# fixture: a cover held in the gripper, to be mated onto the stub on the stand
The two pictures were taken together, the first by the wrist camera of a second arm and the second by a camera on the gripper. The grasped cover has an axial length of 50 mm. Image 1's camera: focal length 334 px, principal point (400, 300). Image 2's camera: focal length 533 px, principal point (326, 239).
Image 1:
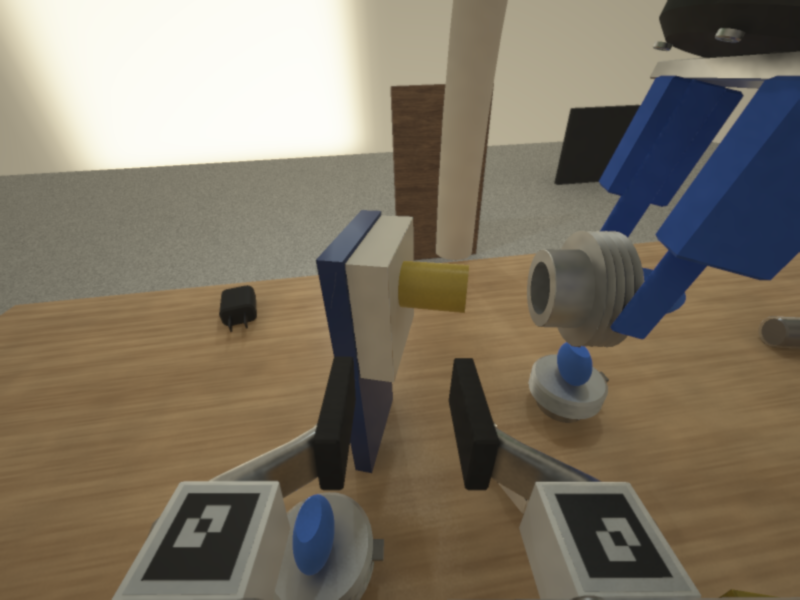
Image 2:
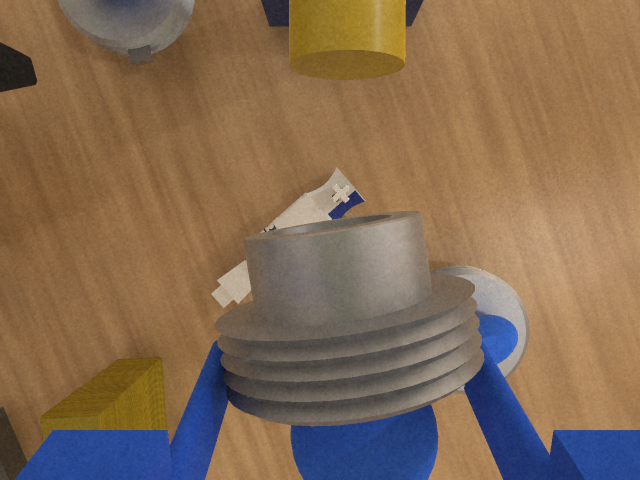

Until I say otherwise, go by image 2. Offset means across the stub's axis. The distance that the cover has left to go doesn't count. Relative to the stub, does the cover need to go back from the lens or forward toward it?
Back from the lens, 4.9 mm.
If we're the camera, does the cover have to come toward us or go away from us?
away from us
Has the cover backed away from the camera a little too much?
No
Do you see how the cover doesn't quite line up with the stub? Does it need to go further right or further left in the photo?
It needs to go further right.
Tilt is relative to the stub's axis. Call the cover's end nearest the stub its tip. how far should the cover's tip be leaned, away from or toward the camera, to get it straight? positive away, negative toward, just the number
+2°
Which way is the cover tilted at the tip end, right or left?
Left
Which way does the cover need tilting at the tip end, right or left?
Right
